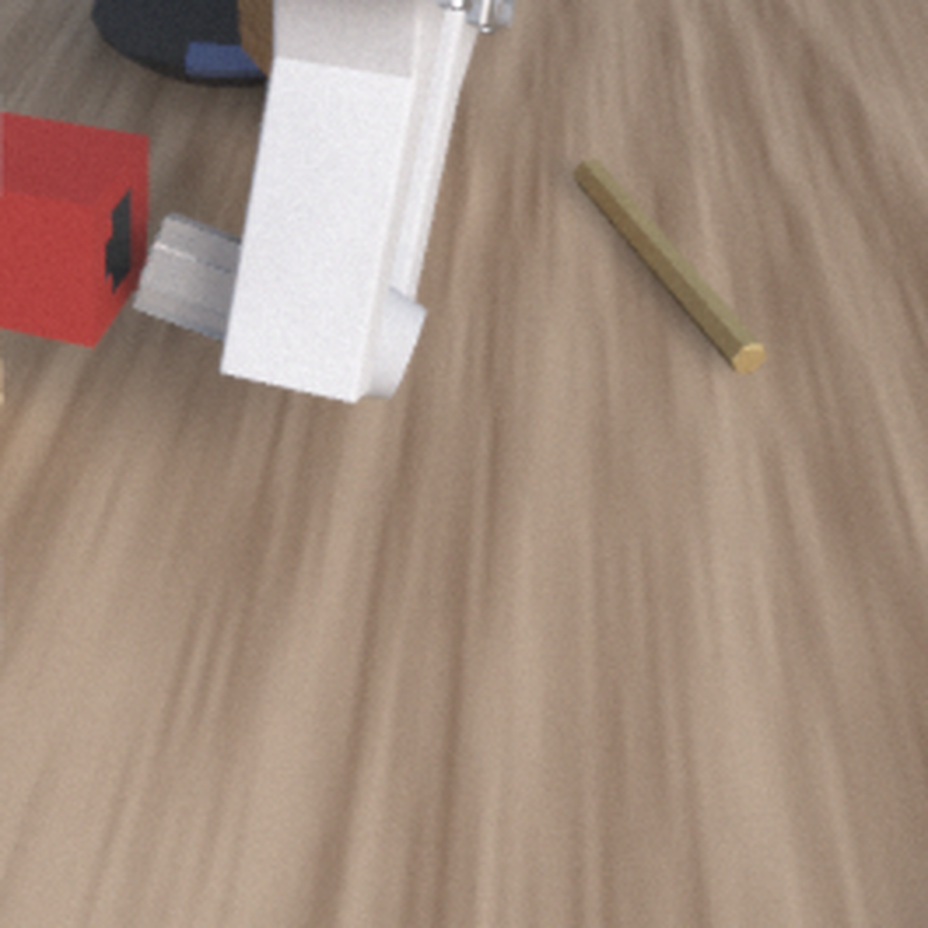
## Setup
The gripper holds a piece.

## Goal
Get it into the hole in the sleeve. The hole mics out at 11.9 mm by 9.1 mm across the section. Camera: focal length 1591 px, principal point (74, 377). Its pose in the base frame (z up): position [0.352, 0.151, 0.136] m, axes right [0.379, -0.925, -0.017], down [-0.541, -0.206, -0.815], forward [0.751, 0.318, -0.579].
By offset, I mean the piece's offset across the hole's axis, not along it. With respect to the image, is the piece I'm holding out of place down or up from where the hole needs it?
down

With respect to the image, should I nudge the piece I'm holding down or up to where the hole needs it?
up
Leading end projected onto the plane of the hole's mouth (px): (119, 252)

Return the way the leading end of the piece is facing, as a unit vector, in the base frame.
[-0.07, 0.97, 0.24]
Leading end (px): (151, 259)

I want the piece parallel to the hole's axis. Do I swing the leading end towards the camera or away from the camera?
Away

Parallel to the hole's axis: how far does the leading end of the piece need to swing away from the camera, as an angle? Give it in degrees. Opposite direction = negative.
+11

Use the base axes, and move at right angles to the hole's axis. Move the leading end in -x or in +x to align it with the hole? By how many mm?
+x, 0.7 mm

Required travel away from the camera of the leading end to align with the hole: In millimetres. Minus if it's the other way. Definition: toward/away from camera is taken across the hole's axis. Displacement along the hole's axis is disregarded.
-0.1

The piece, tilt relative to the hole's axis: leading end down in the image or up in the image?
Up

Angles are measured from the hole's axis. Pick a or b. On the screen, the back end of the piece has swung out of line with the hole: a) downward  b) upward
a

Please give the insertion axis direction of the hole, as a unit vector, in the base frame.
[0.00, 1.00, 0.00]
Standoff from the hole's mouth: 4.1 mm

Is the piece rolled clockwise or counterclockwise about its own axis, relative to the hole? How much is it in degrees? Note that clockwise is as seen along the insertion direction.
Clockwise, 26°

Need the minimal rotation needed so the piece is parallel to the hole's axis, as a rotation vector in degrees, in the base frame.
[-14, 0, -4]
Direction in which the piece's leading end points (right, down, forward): [-0.93, -0.36, 0.11]
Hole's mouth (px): (121, 241)

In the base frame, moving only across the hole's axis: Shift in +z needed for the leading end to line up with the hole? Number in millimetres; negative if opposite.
+1.3
